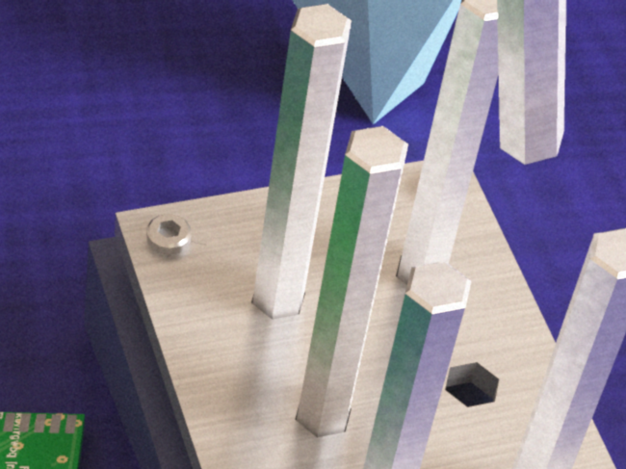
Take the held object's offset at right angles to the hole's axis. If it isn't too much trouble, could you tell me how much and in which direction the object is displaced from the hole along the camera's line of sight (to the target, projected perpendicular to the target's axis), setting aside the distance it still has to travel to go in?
2.3 mm toward the camera
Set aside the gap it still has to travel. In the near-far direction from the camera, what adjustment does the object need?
Move it farther from the camera.
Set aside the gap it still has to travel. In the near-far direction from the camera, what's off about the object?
It's too near the camera.
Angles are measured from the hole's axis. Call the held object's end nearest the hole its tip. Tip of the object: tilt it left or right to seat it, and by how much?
Left by 10.7°
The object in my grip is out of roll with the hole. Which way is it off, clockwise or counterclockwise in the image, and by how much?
Clockwise, by 3.6°.
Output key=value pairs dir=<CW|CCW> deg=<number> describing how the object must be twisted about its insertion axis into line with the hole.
dir=CCW deg=3.6
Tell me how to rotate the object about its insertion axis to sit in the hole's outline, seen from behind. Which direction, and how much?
Counterclockwise, 3.6 degrees
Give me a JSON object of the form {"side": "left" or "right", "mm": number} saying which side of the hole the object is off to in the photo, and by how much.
{"side": "left", "mm": 1.3}
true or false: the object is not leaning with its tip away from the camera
false
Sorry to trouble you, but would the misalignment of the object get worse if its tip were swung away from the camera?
Yes
